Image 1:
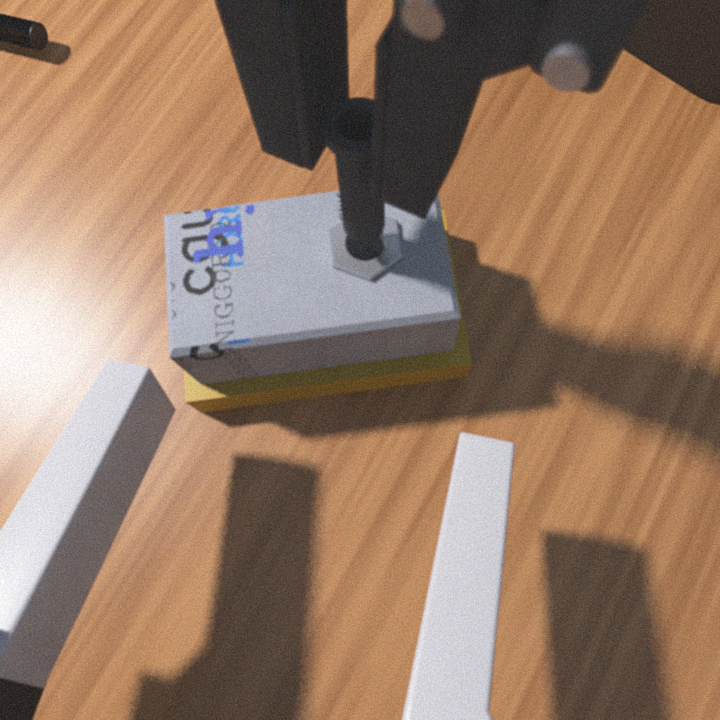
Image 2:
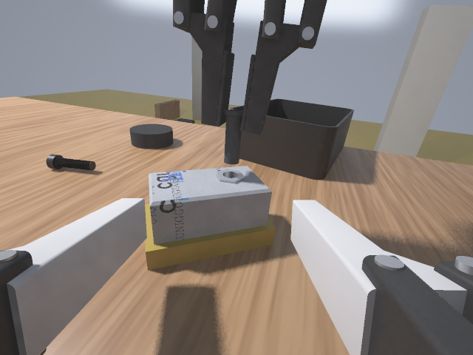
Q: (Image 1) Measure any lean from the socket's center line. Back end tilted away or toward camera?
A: away
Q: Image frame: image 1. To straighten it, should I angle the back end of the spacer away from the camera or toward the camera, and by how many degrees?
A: Toward the camera, 6 degrees
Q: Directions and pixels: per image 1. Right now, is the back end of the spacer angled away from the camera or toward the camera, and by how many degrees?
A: Away from the camera, 6 degrees
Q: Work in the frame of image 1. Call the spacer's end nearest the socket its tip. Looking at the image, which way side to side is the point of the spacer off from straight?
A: Left
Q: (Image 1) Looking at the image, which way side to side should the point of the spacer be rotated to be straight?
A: Right
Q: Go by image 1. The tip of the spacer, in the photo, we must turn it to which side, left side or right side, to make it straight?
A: right
